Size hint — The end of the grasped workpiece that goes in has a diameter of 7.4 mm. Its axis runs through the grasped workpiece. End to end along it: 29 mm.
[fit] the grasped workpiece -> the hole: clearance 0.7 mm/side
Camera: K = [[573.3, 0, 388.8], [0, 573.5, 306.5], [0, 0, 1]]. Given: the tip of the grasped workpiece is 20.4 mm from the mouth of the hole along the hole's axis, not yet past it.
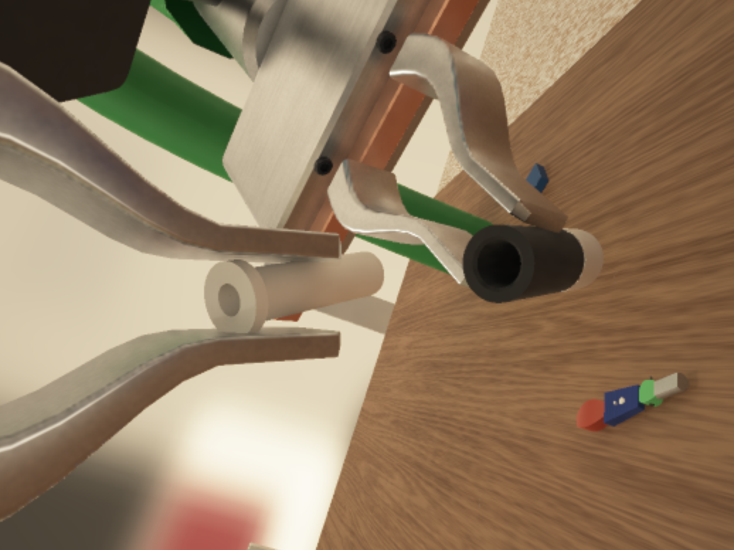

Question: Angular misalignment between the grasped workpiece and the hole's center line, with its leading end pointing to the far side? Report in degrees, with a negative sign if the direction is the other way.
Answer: 1
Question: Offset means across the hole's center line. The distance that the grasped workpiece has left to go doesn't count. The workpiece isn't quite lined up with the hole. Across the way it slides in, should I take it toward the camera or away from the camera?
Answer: toward
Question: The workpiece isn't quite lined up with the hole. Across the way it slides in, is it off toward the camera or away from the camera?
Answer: away
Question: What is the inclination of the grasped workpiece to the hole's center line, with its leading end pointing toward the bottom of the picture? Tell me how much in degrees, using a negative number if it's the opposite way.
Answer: -4
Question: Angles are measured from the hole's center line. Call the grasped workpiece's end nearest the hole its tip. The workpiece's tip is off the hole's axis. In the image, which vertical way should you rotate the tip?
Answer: Down
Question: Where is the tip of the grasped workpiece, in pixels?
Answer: (366, 273)
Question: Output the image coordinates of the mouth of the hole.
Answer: (497, 264)
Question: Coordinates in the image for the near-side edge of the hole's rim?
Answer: (519, 262)
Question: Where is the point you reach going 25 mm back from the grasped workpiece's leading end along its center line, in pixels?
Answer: (251, 295)
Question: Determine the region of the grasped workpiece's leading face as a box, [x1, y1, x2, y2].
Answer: [349, 251, 384, 295]
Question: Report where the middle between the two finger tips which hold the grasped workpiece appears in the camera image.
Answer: (317, 295)
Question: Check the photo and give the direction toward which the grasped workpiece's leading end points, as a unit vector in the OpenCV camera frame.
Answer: [0.58, -0.17, 0.80]
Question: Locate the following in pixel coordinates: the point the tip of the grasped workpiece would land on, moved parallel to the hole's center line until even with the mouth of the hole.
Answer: (431, 269)
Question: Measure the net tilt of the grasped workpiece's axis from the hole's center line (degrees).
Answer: 5°
